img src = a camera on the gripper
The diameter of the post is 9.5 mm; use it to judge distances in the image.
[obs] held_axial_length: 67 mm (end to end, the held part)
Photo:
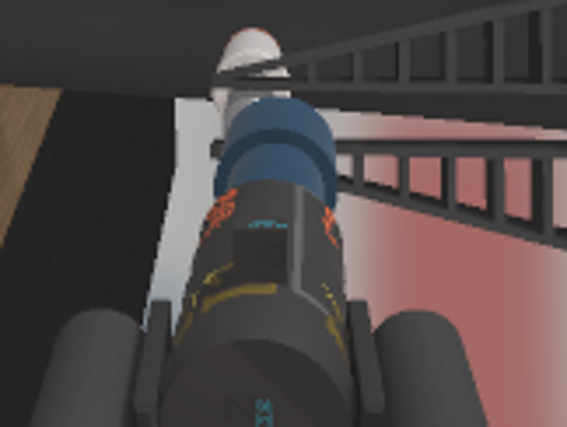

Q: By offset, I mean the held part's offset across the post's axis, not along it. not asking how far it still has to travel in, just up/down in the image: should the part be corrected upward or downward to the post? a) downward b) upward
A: b
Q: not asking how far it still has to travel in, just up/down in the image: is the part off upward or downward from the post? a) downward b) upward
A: a
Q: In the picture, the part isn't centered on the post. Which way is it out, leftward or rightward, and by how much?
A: Rightward, 4.3 mm
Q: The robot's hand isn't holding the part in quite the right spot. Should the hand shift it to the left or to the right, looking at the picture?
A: It should shift it to the left.
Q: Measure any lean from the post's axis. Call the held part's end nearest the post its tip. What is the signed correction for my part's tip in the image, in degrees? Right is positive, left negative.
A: -3.1°
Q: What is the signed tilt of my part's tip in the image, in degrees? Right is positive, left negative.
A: 3.1°
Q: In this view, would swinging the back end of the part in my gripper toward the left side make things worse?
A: Yes
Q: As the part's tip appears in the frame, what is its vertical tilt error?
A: Tip tilted up
